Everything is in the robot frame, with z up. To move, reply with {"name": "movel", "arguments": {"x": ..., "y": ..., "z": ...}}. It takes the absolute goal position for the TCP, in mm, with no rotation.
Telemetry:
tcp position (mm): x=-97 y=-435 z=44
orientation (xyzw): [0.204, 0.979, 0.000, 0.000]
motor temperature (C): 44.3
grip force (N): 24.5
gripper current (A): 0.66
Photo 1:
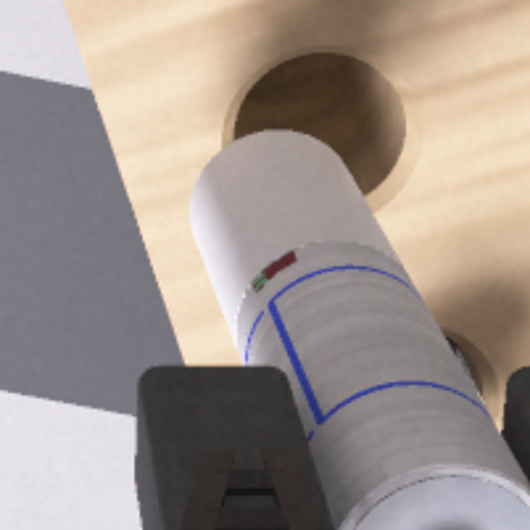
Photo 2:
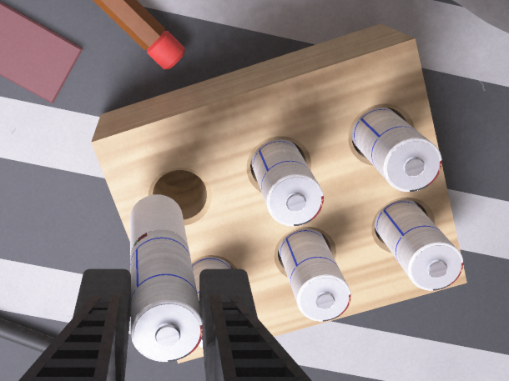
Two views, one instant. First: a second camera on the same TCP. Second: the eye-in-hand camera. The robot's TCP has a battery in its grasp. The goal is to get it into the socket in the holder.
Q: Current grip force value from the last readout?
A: 24.5 N
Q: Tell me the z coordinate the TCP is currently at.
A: 44 mm
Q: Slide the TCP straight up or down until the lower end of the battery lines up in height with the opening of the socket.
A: {"name": "movel", "arguments": {"x": -97, "y": -435, "z": 31}}
